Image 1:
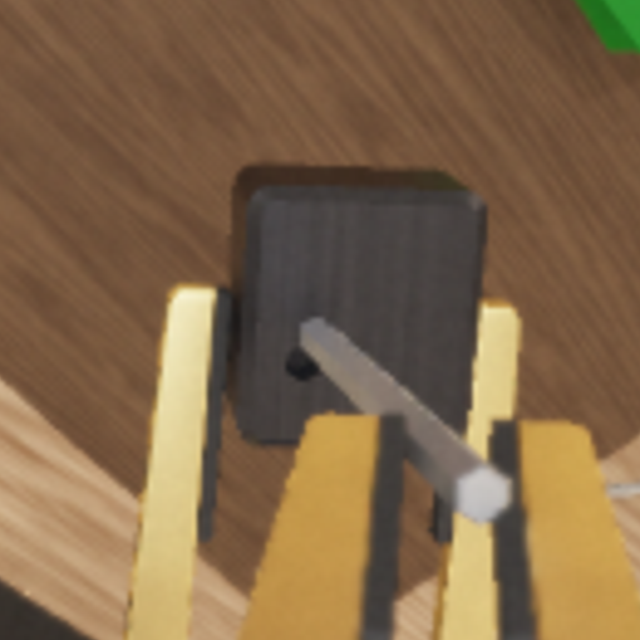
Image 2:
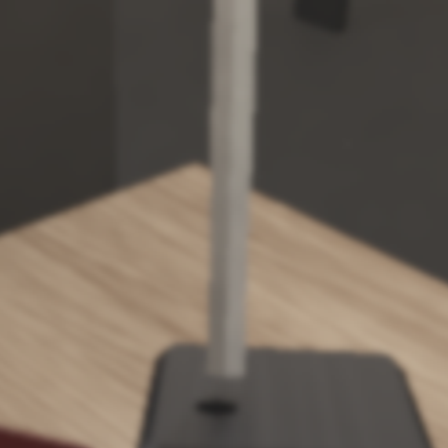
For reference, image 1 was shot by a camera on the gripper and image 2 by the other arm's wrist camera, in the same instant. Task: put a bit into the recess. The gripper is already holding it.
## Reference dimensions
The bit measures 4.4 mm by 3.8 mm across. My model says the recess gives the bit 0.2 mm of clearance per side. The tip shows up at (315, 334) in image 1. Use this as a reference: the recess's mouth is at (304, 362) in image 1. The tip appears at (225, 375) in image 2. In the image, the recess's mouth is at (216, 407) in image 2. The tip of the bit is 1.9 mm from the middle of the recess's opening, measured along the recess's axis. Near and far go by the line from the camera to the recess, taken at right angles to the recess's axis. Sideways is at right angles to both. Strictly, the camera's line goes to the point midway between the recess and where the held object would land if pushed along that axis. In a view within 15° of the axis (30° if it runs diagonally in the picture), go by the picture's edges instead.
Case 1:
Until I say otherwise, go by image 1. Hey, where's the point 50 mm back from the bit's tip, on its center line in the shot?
(406, 422)
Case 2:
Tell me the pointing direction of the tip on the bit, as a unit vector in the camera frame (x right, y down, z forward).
[-0.22, -0.16, 0.96]
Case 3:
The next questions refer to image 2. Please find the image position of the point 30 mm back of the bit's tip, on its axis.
(233, 67)
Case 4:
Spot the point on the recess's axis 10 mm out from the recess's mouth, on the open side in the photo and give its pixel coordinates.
(220, 311)
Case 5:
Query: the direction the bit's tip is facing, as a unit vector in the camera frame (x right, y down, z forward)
[-0.04, 0.96, 0.27]
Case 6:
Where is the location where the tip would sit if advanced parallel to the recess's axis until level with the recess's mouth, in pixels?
(224, 393)
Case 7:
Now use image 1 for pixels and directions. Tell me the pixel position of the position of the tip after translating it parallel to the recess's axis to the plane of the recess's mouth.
(312, 330)
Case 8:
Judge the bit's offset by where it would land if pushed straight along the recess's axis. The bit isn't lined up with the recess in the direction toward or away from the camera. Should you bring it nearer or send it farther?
Farther
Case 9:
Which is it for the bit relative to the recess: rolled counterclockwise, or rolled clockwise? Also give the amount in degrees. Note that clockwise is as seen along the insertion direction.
Can't tell exactly from this view: somewhere between 18.0° clockwise and 14.0° counterclockwise. A closer look or another angle would help.
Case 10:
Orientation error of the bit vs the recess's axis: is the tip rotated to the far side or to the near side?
Far side
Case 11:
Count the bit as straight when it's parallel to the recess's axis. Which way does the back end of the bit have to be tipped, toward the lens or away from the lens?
Away from the lens
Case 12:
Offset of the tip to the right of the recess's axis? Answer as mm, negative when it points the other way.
3
